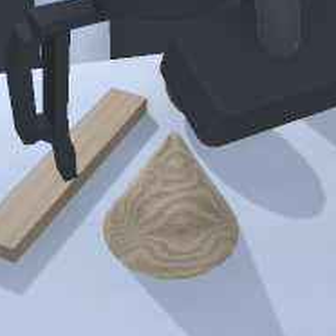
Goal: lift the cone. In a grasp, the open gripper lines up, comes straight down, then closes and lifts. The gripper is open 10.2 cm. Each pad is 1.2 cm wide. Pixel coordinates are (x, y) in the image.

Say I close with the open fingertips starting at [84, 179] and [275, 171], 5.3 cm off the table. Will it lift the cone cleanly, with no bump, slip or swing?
No.
